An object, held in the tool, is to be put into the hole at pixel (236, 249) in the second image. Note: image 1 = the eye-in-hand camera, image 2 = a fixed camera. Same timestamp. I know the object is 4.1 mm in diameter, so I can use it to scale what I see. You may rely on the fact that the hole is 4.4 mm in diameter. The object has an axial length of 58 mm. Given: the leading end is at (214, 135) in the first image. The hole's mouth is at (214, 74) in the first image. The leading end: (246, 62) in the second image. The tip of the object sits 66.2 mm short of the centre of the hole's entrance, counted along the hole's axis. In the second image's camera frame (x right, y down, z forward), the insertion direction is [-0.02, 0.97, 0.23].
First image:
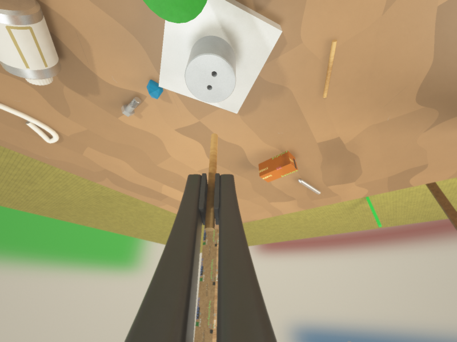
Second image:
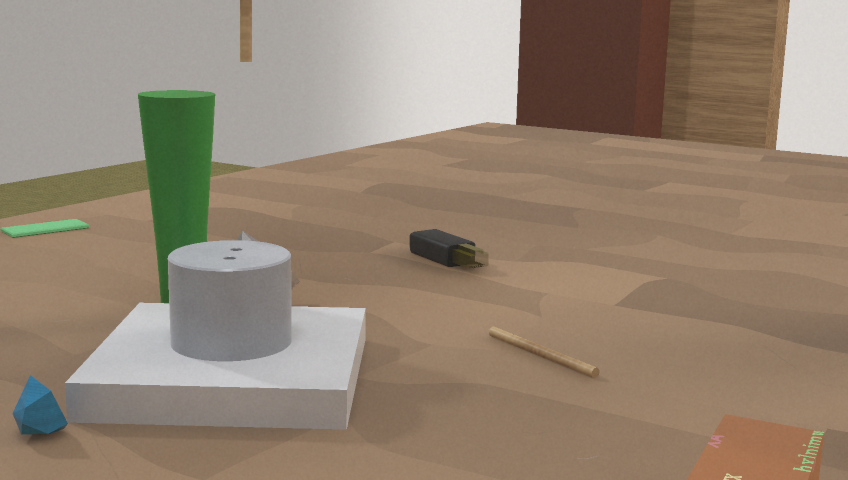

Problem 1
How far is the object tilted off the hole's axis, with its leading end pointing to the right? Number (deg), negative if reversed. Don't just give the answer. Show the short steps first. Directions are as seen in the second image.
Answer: Leading end at (246, 62)
10 mm back along its center line: (246, 32)
If it were straight, that would be at (245, 32)
The difference has a component of 0.4 px to the right
At about 2.98 px/mm, that's 0.4 / 2.98 = 0.1 mm
Its tail end leans asin(0.1 / 10) = 1° that way, so its leading end points to the left
=> -1
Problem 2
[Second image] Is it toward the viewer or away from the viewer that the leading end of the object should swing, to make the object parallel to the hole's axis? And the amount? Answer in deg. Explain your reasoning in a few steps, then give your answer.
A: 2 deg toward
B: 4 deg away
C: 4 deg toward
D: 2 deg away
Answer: If it were straight, the object would be seen about 86° from end-on
It's seen about 90° from end-on
Its tail end leans 90 - 86 = 4° away from the viewer, so its leading end points toward the viewer
=> B
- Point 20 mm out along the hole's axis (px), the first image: (212, 88)
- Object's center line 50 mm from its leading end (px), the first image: (210, 211)
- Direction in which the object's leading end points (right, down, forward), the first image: [-0.01, -0.78, 0.62]
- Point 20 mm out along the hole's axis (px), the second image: (235, 194)
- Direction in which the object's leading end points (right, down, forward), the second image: [-0.02, 0.99, 0.15]
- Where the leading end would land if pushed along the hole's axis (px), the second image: (249, 250)
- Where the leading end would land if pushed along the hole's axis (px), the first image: (219, 77)
